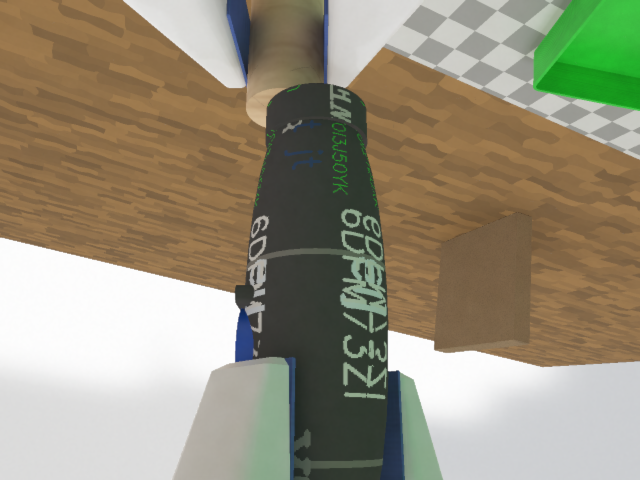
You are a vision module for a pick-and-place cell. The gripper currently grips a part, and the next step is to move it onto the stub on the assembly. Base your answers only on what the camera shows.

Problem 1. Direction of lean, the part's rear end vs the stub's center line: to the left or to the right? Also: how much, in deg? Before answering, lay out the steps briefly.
Leading end at (316, 112)
50 mm back along its center line: (315, 331)
If it were straight, that would be at (315, 331)
The difference has a component of 0.0 px to the left
At about 5.07 px/mm, that's 0.0 / 5.07 = 0.0 mm
Its rear end leans asin(0.0 / 50) = 0° that way
Answer: 0°
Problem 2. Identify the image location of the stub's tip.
(285, 110)
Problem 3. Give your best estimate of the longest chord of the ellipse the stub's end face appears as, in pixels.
78 px
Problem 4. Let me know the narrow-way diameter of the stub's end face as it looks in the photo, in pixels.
43 px
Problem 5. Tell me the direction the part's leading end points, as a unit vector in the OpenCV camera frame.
[0.00, -0.94, 0.33]
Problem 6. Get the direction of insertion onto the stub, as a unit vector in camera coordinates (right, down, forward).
[0.00, -0.94, 0.33]
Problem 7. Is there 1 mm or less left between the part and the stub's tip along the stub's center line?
yes
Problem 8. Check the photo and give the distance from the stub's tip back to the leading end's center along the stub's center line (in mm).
0.2 mm
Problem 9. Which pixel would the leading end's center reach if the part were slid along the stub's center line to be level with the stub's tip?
(316, 111)
